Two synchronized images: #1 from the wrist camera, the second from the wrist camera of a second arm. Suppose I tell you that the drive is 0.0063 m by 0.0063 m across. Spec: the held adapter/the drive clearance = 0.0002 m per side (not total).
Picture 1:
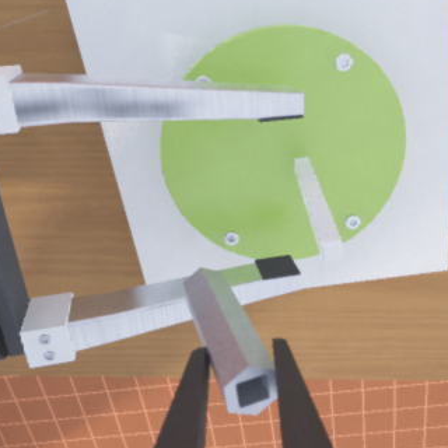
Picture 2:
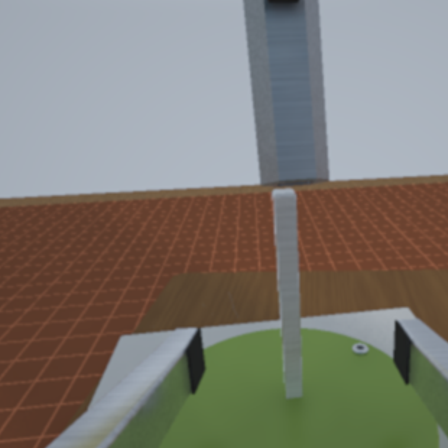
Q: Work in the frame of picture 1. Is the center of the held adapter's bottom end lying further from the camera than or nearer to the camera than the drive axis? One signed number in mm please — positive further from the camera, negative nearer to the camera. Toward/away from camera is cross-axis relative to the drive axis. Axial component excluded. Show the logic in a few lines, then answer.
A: Picture 1: leading end at (204, 286), drive at (332, 252)
Picture 2: leading end at (295, 183), drive at (283, 191)
Let g be the gap along the axis, d the offset away from picture 1's camera, and s the offset to the right in picture 1
s ≈ -37.8 mm
In picture 1 it looks -2.0 mm out along the axis: 0.53 g + 0.82 d + 0.21 s = -2.0
In picture 2 it looks 1.3 mm out along the axis: 0.97 g + 0.01 d + 0.24 s = 1.3
Solving: g = 10.7 mm, d = 0.3 mm
Final answer: 0.3
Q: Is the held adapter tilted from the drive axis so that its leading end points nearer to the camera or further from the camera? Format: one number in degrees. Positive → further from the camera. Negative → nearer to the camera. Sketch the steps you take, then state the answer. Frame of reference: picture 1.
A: If it were straight, the held adapter would be seen about 35° from end-on
It's seen about 33° from end-on
Its tail end leans 35 - 33 = 2° nearer to the camera, so its leading end points further from the camera
Final answer: 2
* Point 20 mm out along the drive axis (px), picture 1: (346, 291)
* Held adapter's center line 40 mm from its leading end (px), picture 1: (249, 384)
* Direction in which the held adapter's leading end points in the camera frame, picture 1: [-0.30, -0.36, 0.88]
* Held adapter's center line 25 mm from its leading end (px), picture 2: (284, 38)
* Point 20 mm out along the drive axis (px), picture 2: (280, 114)
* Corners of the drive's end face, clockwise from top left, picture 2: (273, 189), (291, 188), (294, 192), (275, 194)
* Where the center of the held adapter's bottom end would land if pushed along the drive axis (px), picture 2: (297, 237)
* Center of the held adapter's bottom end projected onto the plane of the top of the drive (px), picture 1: (206, 266)
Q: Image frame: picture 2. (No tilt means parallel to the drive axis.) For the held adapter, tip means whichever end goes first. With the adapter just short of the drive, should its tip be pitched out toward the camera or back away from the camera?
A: Back away from the camera
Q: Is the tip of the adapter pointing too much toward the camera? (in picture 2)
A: Yes
